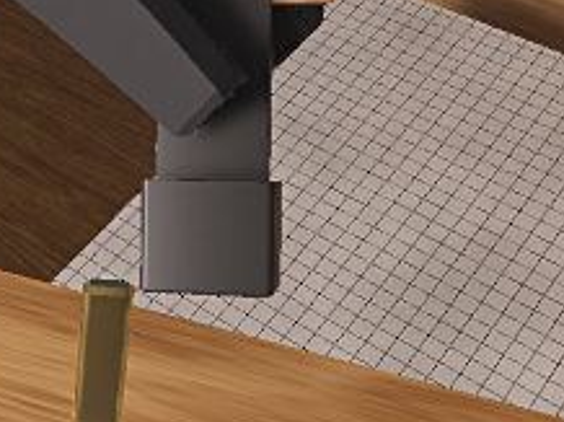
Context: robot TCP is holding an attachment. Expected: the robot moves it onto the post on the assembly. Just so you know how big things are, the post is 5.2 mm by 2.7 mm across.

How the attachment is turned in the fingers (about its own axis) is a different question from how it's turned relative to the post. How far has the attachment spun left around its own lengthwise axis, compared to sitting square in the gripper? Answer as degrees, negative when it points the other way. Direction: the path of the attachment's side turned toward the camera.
-30
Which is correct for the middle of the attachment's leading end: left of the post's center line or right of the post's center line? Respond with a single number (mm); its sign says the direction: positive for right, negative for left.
9.8
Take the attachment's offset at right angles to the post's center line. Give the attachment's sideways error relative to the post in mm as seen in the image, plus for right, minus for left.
+9.8 mm
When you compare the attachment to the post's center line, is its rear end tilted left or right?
Left
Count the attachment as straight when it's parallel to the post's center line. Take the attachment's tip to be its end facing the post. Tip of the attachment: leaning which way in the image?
Right
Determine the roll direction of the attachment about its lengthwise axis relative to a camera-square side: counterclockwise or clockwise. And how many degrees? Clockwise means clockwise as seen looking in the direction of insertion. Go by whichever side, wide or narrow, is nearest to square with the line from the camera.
Clockwise, 8°
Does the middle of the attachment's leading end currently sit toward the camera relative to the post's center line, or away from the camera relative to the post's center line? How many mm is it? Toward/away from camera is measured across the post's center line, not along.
Toward, 6.1 mm
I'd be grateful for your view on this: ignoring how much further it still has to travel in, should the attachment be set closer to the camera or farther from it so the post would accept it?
farther
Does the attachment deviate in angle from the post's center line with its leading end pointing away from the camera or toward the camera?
Toward
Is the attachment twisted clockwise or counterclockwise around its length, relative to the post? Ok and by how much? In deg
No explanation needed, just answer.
Clockwise, 15°
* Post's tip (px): (109, 283)
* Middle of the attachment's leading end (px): (211, 289)
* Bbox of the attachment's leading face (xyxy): [138, 281, 281, 299]
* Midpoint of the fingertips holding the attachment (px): (257, 77)
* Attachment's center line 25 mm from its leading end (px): (215, 18)
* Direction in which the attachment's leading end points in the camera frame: [-0.01, 1.00, 0.02]
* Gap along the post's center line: 4.4 mm
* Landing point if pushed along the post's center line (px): (206, 329)
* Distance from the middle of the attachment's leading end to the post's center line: 11.5 mm
